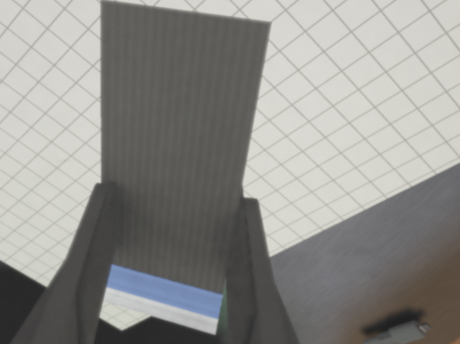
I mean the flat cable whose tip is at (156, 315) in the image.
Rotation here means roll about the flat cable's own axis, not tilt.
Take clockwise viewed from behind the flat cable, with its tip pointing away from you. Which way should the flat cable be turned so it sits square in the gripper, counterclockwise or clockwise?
Counterclockwise
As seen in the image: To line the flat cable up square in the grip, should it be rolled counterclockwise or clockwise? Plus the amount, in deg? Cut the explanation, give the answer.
Counterclockwise, 13 degrees
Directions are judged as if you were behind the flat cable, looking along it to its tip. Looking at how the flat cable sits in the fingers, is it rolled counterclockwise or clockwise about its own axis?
Clockwise
